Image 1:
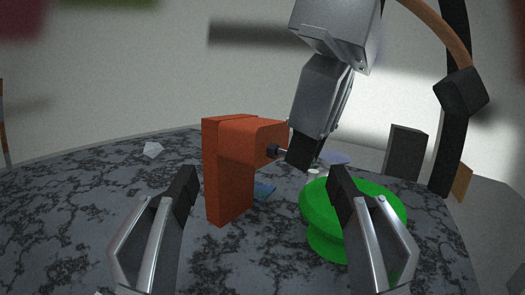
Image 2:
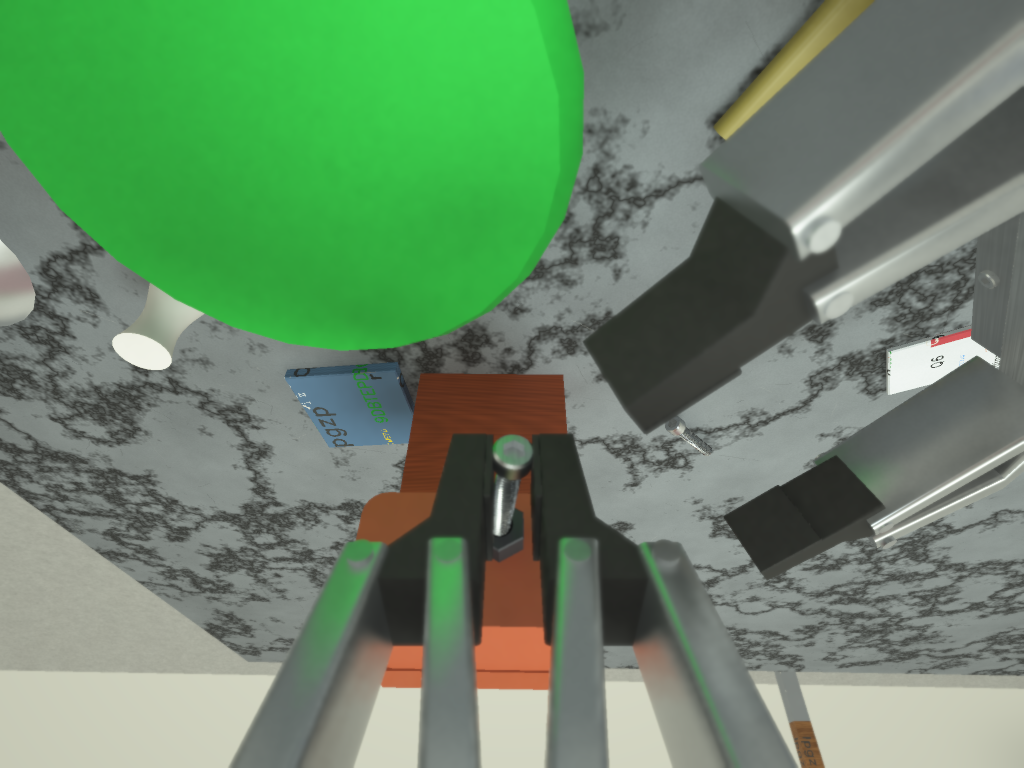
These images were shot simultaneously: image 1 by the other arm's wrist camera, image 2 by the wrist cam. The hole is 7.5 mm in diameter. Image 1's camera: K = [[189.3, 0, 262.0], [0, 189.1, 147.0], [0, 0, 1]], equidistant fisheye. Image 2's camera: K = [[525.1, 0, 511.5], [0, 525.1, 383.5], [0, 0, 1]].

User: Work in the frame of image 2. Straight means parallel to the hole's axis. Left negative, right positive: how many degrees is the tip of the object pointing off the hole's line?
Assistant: -7°
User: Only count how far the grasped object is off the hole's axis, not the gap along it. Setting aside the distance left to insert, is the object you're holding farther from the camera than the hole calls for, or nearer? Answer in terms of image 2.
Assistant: Nearer
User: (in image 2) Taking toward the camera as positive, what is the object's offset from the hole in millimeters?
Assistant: 1 mm
